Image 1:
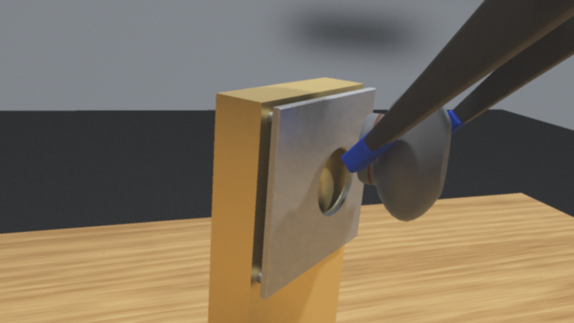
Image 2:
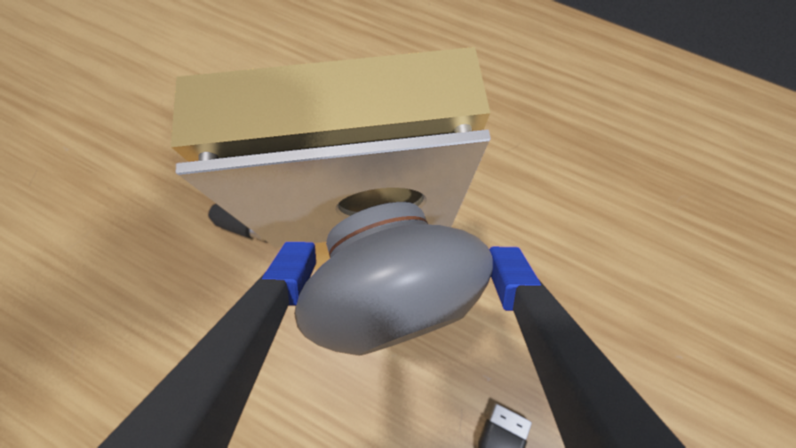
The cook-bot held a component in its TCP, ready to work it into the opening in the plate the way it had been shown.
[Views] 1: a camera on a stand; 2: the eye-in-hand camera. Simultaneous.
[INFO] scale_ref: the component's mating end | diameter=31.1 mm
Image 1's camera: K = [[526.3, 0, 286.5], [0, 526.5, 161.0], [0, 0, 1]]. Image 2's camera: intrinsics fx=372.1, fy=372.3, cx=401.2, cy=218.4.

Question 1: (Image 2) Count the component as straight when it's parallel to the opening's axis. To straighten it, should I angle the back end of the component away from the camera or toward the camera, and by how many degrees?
Away from the camera, 2.9 degrees
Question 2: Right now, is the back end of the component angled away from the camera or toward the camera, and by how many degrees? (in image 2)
Toward the camera, 2.9 degrees
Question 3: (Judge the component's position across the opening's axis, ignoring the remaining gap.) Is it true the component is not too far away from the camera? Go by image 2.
Yes
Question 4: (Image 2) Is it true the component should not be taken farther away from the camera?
No
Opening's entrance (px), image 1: (336, 181)
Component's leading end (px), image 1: (365, 148)
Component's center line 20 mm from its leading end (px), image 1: (411, 153)
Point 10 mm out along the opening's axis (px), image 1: (355, 186)
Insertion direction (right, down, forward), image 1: [-0.82, -0.22, 0.52]
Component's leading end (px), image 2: (374, 226)
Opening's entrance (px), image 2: (381, 206)
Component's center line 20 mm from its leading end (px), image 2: (395, 287)
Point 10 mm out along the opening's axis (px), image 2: (384, 232)
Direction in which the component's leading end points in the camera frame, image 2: [-0.33, -0.88, 0.34]
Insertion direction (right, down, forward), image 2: [-0.12, -0.94, 0.31]
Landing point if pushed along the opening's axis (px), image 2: (370, 185)
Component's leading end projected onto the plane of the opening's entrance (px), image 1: (338, 141)
